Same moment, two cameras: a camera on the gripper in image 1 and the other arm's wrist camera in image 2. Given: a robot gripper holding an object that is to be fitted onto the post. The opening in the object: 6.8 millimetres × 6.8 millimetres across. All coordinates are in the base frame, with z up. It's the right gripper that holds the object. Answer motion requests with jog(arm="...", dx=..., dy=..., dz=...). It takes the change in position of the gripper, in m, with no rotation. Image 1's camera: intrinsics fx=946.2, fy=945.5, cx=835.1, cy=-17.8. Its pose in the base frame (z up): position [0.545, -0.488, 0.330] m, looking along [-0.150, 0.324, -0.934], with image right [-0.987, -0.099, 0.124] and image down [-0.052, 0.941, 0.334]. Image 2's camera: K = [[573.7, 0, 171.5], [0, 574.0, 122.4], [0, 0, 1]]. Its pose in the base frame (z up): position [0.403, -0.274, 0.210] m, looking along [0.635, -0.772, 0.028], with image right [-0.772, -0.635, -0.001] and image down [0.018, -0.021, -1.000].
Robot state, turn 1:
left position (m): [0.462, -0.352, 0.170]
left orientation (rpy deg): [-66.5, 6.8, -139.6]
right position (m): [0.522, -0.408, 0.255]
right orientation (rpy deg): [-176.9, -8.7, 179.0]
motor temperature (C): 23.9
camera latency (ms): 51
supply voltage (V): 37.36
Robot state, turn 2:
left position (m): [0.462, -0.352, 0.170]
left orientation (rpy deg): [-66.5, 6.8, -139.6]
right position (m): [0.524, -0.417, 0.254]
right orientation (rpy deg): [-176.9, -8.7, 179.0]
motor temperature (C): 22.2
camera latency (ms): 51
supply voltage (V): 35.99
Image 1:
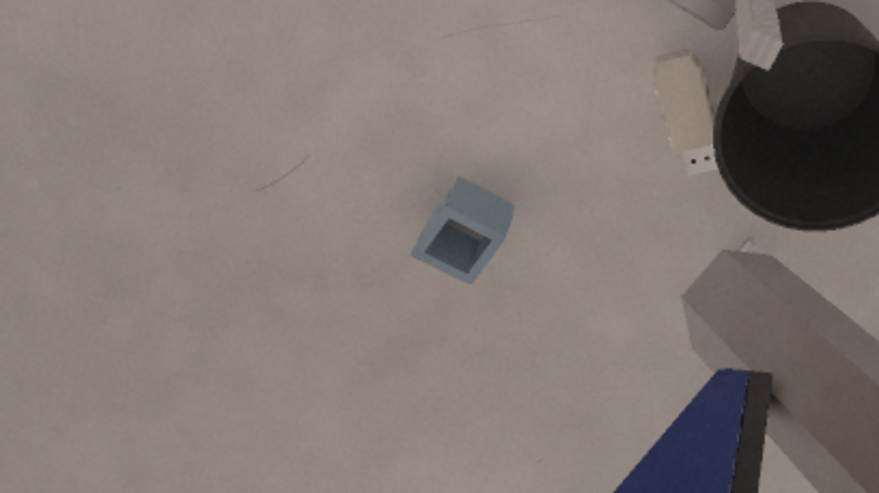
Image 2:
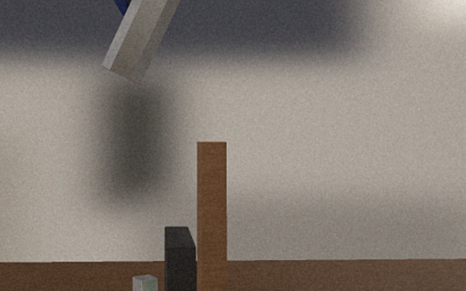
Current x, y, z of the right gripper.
[0.524, -0.417, 0.254]
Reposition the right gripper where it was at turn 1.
jog(arm="right", dx=-0.002, dy=0.009, dz=0.001)
